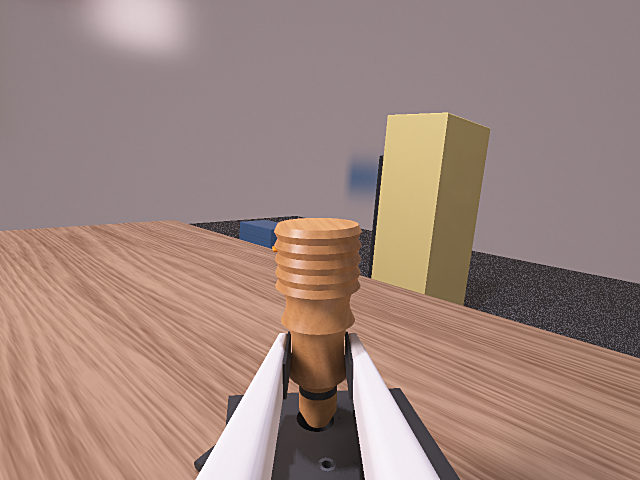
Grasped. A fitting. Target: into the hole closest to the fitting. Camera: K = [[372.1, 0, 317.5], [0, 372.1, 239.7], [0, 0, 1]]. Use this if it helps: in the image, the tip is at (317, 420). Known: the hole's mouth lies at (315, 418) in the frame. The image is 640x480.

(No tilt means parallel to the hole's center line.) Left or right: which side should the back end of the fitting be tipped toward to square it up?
Right

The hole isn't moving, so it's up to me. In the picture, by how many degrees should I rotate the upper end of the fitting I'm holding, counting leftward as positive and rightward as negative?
-4°

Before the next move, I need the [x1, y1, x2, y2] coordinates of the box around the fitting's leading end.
[306, 412, 329, 427]

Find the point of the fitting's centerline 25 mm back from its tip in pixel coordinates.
(317, 366)

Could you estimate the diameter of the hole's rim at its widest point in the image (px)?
38

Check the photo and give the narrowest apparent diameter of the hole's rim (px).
25

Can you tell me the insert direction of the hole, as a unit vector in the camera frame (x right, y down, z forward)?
[-0.07, 0.98, 0.20]

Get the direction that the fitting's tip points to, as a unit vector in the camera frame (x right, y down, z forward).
[0.00, 0.98, 0.20]

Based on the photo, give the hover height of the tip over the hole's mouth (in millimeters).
0.5

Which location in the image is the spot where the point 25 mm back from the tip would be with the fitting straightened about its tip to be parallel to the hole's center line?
(322, 366)

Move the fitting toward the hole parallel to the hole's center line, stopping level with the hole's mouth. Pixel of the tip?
(317, 421)
